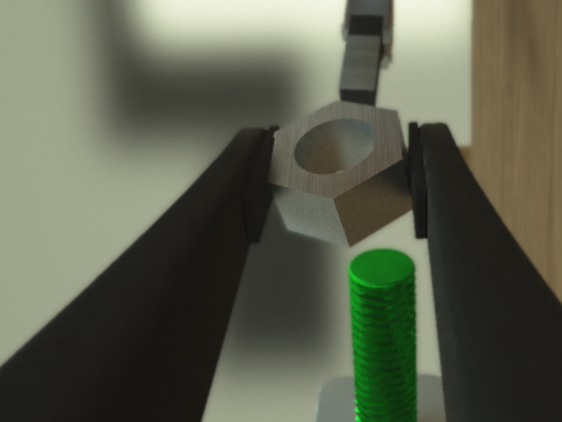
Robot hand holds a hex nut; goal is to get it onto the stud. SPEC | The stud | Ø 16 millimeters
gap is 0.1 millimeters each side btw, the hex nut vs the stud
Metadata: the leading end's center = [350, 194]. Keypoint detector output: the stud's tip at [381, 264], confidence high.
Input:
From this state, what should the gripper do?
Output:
Swing the hex nut's rear end 10° to the right and 17° further from the camera, pivoting on its leading end. Move the hex nut 6 mm to the right and 6 mm further from the camera. Then slide it straight on.

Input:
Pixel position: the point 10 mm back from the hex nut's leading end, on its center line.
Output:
[339, 158]

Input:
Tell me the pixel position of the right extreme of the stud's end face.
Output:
[413, 263]

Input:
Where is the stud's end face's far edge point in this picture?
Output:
[380, 248]

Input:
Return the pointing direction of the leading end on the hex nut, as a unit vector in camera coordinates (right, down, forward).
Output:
[0.18, 0.75, 0.64]

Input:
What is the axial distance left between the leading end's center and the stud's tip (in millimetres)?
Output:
22 mm

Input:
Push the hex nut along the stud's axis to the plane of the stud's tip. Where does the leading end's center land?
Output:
[355, 282]
